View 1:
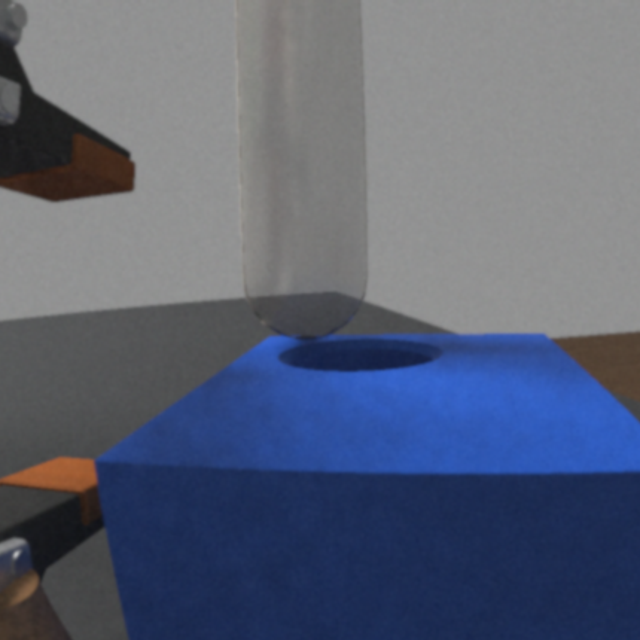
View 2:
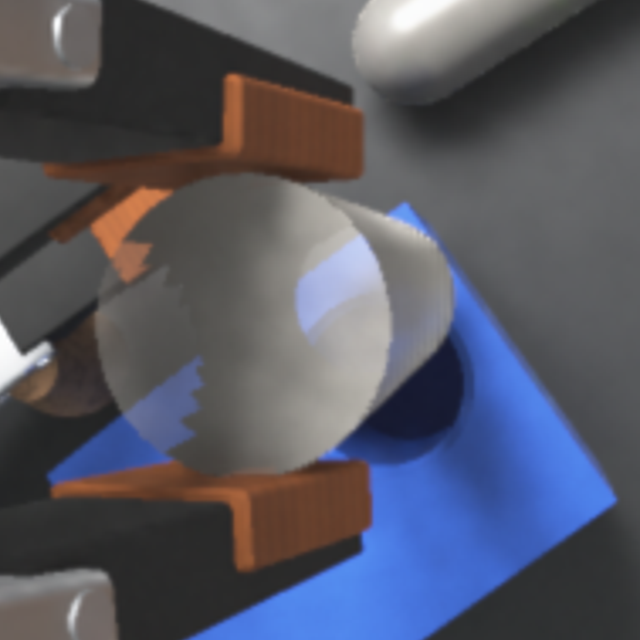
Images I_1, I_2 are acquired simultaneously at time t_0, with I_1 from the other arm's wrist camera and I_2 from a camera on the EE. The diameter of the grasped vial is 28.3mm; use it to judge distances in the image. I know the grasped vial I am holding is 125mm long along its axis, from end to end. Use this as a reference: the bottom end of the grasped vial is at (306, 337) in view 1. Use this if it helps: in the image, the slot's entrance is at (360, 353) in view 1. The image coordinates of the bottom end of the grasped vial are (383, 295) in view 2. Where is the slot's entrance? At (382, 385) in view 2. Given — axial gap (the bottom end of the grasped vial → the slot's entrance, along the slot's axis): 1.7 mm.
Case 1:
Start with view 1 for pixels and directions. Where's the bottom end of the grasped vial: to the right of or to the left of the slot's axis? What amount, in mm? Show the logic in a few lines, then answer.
Tip at (306, 337), slot at (360, 353)
Gap along the axis ≈ 1.7 mm
Pushed straight in, it lands at (306, 345)
Its miss has a component of 52.8 px to the left
Scale that way ≈ 4.55 px/mm
Offset = 52.8 / 4.55 = 11.6 mm
Final answer: 11.6 mm left
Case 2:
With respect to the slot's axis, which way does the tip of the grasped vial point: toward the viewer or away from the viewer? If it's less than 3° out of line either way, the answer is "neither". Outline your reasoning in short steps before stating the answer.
If it were straight, the grasped vial would be seen about 80° from end-on
It's seen about 79° from end-on
Its back end leans 80 - 79 = 1° toward the viewer, so its tip points away from the viewer
Final answer: neither
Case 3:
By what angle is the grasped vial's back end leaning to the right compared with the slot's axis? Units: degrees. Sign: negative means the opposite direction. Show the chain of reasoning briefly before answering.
Tip at (306, 337)
50 mm back along its center line: (301, 117)
If it were straight, that would be at (295, 119)
The difference has a component of 6.5 px to the right
At about 4.49 px/mm, that's 6.5 / 4.49 = 1.4 mm
Its back end leans asin(1.4 / 50) = 2° that way, so its tip points to the left
Final answer: 2
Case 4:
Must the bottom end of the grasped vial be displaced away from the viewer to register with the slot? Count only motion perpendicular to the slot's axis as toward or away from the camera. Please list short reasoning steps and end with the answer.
Tip at (306, 337), slot at (360, 353)
Gap along the axis ≈ 1.7 mm
Pushed straight in, it lands at (306, 345)
Its miss has a component of 10.2 px away from the viewer
Scale that way ≈ 0.85 px/mm
Offset = 10.2 / 0.85 = 12.0 mm
Final answer: no
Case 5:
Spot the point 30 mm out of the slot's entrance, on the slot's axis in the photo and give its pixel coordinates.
(354, 208)
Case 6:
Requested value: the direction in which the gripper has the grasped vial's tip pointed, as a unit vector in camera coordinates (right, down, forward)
[0.03, 0.97, 0.25]
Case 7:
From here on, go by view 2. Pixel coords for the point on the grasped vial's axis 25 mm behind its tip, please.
(367, 299)
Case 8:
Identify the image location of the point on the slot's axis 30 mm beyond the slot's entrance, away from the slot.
(362, 395)
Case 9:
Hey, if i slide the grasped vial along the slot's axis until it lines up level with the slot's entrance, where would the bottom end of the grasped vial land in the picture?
(384, 295)
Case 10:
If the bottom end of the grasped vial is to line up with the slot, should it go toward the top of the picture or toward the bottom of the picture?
down
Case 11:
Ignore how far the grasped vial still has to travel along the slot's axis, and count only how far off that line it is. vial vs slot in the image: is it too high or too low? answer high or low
high
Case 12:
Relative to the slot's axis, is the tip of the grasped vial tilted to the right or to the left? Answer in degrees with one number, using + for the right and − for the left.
0
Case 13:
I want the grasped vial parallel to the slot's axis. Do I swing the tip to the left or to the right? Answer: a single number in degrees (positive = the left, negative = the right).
0
